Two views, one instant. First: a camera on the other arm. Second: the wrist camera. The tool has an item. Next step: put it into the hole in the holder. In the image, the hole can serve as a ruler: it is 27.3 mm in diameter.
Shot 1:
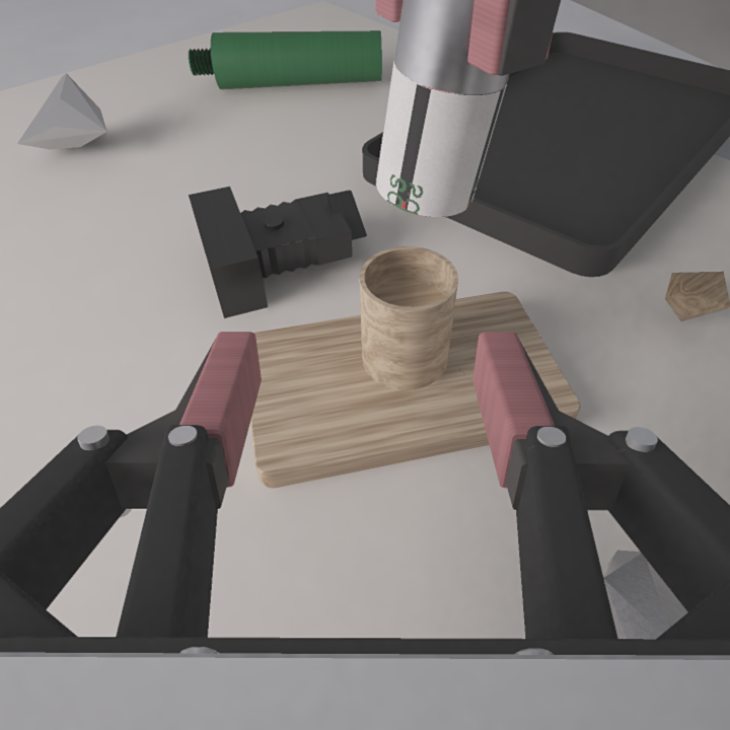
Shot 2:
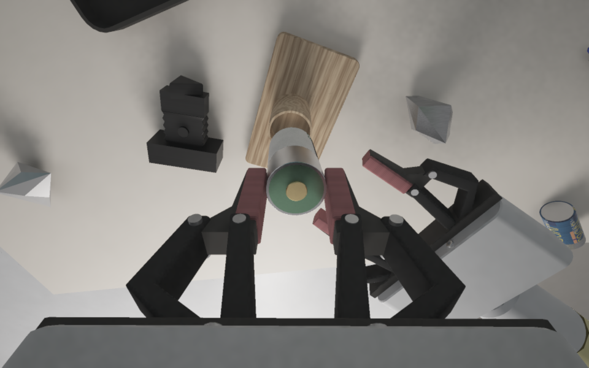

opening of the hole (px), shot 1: (408, 276)
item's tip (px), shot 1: (424, 190)
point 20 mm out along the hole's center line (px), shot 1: (411, 220)
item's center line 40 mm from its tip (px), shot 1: (461, 22)
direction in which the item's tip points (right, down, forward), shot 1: [-0.12, 0.67, 0.74]
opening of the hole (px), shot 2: (290, 132)
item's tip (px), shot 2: (291, 149)
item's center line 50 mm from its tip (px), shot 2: (296, 190)
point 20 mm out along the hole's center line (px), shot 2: (289, 145)
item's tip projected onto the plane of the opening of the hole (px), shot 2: (292, 128)
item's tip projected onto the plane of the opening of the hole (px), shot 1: (418, 275)
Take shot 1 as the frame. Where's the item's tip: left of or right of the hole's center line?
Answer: right
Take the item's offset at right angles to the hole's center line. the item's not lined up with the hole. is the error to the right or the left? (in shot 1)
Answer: to the right
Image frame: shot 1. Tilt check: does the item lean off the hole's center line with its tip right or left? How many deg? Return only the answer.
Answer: left, 7.8 deg
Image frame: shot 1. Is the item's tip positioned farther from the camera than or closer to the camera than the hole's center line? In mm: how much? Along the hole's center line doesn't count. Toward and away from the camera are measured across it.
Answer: 0 mm
